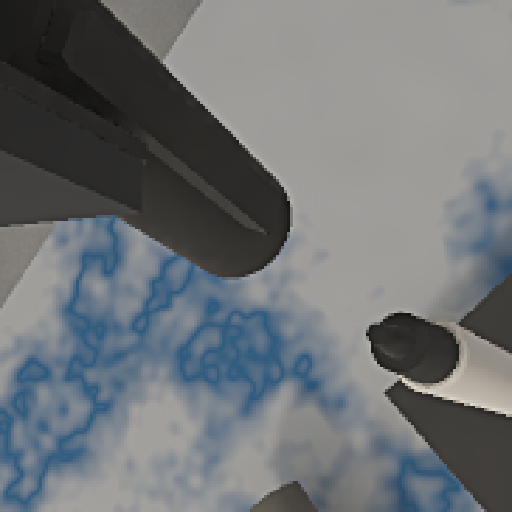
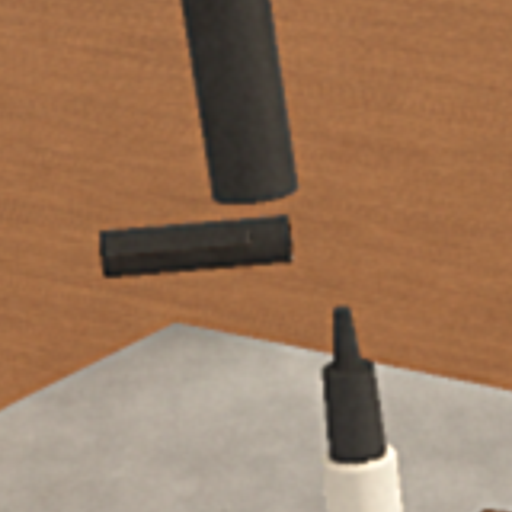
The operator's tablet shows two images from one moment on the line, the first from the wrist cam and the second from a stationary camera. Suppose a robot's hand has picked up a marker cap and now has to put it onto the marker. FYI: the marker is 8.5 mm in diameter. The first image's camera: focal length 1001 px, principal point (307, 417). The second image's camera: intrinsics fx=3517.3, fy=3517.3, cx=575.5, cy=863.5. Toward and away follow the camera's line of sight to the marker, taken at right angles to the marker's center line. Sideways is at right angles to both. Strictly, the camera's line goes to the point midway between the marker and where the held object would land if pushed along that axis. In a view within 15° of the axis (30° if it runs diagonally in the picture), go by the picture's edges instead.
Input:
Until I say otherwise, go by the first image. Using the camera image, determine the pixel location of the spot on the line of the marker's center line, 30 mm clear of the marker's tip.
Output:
(265, 289)
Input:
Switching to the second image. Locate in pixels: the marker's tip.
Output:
(341, 309)
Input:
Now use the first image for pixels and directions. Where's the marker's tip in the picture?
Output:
(376, 333)
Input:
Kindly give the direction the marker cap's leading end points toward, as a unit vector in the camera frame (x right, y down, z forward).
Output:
[0.29, 0.10, 0.95]
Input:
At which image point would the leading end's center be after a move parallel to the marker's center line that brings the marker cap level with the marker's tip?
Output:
(313, 261)
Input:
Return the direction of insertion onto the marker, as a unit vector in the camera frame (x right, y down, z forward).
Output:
[0.39, 0.05, 0.92]
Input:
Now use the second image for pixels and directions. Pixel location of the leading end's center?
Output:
(255, 195)
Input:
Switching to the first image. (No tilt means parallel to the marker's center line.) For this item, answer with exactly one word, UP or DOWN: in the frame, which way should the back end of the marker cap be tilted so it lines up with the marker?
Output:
DOWN
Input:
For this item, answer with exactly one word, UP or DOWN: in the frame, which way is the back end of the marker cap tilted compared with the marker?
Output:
UP
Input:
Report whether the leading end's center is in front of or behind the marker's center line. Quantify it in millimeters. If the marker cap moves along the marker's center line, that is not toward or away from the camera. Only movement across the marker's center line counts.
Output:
11.3 mm behind
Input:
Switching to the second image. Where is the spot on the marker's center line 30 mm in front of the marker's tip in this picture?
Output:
(318, 100)
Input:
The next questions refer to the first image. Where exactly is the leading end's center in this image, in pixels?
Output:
(236, 222)
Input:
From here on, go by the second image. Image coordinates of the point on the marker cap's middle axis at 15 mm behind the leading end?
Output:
(238, 84)
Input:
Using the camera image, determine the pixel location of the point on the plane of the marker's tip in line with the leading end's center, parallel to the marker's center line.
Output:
(273, 334)
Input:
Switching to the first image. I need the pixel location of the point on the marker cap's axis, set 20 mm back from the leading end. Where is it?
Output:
(151, 154)
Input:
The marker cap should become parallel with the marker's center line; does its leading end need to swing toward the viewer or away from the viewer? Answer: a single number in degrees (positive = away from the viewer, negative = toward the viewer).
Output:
-5
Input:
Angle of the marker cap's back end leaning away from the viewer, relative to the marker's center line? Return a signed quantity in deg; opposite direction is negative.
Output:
-5
